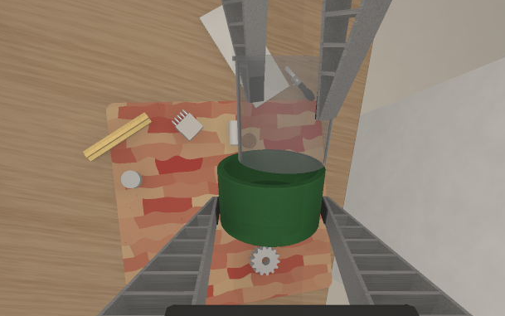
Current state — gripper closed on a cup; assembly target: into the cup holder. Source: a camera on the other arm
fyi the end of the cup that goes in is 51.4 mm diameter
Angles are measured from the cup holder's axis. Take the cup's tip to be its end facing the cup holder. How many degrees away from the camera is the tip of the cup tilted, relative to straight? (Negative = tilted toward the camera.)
-2°
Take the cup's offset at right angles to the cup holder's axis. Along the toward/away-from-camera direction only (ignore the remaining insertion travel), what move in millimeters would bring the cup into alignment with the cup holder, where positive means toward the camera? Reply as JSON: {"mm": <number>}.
{"mm": 5.4}
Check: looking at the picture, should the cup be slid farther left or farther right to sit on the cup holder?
Farther left
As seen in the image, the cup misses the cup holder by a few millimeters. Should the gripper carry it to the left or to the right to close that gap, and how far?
To the left, 6.2 mm
